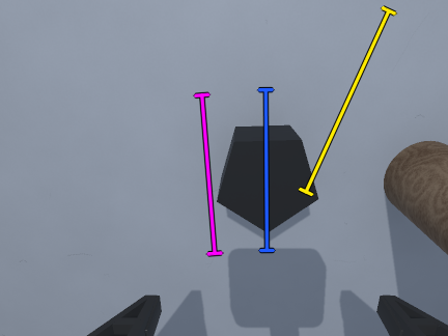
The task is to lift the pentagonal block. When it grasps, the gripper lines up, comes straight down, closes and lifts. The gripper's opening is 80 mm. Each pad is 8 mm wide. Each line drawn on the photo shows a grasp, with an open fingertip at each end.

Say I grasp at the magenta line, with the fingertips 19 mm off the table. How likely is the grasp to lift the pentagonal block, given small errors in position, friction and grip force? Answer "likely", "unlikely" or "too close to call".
unlikely
